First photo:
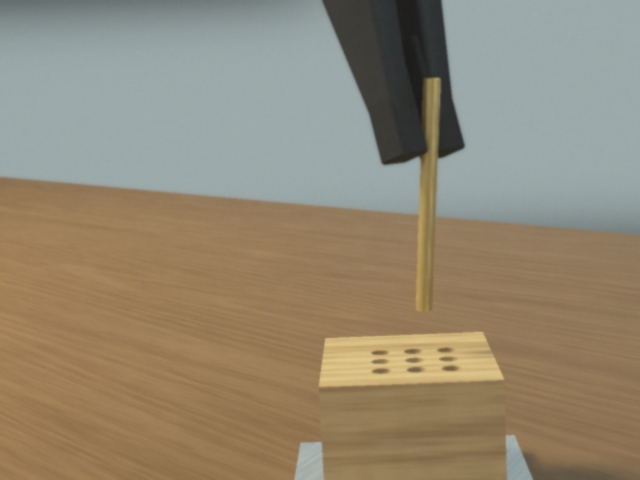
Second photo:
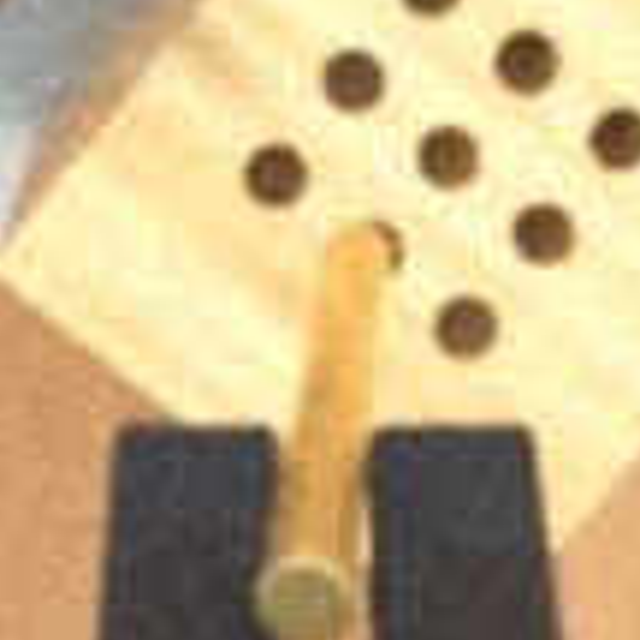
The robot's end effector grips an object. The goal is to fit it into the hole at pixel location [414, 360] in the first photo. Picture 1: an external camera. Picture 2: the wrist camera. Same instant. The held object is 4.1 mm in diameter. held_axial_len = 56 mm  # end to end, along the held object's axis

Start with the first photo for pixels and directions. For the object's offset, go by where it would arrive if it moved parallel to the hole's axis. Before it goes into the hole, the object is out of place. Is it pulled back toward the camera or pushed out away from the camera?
Pushed out

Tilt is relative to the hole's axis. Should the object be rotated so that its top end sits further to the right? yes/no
no

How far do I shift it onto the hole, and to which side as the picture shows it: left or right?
3 mm to the left
